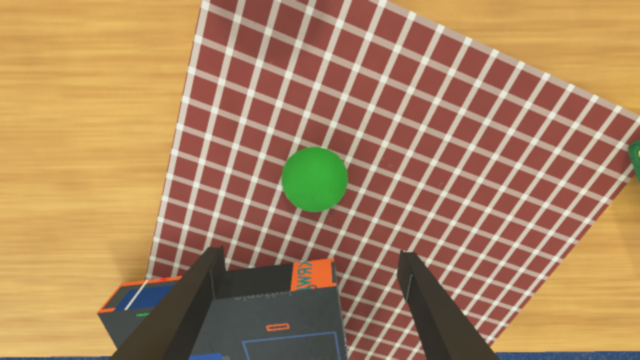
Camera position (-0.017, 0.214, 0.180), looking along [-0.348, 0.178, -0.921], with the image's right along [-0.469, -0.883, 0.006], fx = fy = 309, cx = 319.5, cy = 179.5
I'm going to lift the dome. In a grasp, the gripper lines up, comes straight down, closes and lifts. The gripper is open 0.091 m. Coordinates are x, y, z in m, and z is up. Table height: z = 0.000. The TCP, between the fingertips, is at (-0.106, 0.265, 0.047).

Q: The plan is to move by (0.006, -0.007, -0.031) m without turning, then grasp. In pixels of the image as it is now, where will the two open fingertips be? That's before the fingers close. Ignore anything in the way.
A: (242, 215) and (392, 219)

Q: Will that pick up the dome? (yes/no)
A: no

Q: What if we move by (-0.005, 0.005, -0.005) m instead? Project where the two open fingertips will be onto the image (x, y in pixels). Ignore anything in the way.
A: (225, 262) and (391, 266)

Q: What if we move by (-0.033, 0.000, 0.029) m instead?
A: (248, 348) and (439, 351)
